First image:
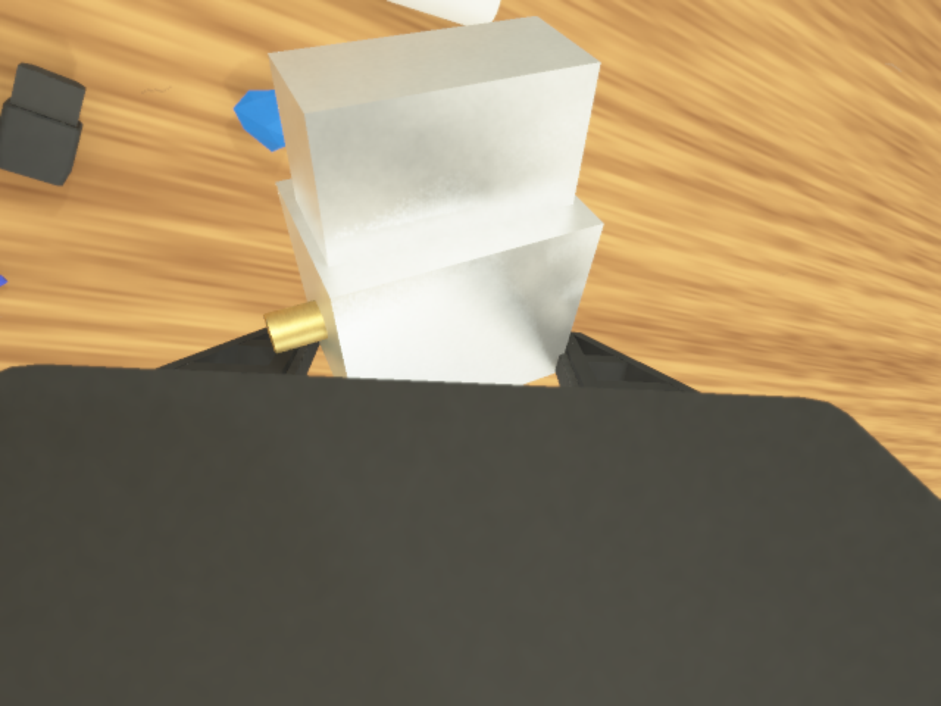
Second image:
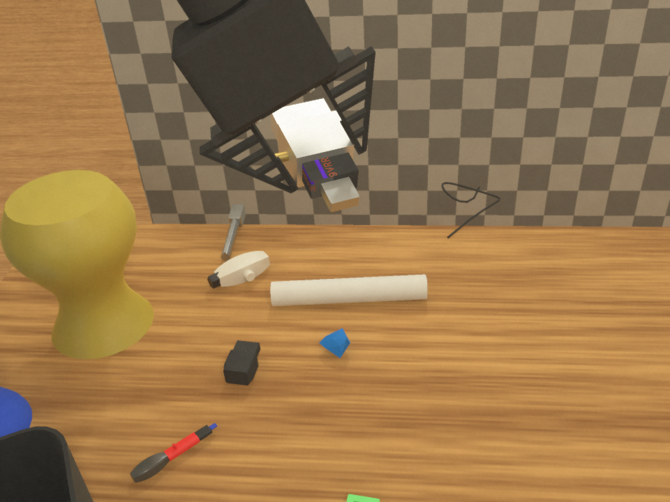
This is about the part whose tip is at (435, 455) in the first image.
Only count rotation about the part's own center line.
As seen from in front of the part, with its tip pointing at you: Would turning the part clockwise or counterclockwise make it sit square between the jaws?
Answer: counterclockwise

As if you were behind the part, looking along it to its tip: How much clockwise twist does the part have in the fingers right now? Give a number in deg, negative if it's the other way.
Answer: -25

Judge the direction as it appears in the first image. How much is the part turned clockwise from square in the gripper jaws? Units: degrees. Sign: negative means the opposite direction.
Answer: -25
